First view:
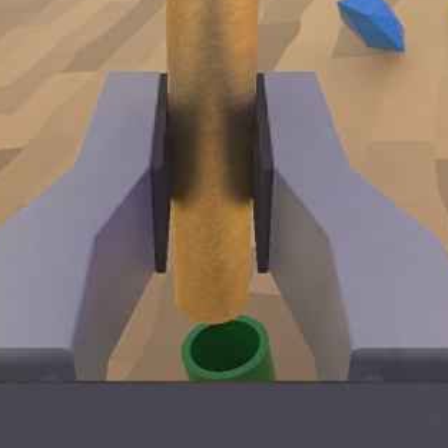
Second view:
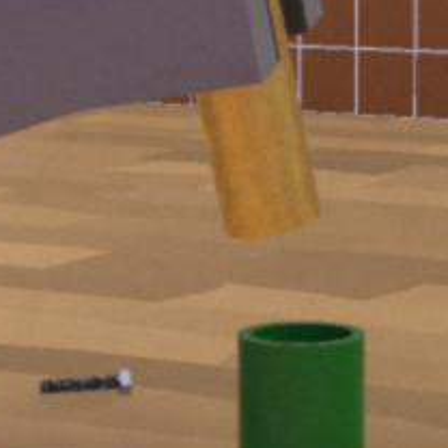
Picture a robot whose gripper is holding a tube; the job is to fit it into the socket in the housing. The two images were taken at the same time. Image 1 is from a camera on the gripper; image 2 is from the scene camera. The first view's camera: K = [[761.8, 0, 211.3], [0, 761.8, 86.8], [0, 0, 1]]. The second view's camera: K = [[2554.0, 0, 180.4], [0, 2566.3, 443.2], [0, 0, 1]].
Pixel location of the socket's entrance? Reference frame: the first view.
(224, 345)
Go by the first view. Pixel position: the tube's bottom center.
(211, 295)
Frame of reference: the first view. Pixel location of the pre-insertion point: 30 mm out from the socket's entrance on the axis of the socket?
(198, 233)
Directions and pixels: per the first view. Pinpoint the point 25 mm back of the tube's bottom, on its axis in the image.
(211, 203)
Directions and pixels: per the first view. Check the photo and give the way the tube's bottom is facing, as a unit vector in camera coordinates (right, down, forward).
[0.00, 0.85, 0.52]
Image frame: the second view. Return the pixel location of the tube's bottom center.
(272, 221)
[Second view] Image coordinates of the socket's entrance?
(301, 333)
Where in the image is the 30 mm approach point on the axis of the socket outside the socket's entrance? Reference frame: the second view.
(301, 140)
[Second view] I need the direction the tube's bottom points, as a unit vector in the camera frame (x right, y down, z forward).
[0.21, 0.91, 0.36]
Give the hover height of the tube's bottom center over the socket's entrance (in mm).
17
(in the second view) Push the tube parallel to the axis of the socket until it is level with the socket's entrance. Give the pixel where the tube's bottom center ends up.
(272, 332)
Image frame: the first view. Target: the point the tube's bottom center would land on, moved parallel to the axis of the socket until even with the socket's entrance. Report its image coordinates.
(226, 359)
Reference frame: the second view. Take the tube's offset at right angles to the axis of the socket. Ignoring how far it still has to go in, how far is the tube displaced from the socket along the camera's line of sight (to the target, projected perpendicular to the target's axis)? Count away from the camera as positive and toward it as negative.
+1 mm
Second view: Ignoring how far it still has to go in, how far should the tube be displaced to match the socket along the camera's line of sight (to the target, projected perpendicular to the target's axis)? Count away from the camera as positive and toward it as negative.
-1 mm
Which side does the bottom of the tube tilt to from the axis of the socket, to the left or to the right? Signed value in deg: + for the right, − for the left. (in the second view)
+11
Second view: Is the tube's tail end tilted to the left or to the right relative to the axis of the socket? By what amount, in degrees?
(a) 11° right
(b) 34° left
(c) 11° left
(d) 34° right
c
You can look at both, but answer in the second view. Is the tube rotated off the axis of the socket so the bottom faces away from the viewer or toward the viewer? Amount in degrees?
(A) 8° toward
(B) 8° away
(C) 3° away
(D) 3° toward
B
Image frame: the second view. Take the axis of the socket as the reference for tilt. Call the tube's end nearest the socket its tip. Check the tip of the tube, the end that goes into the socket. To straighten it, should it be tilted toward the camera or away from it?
Toward the camera
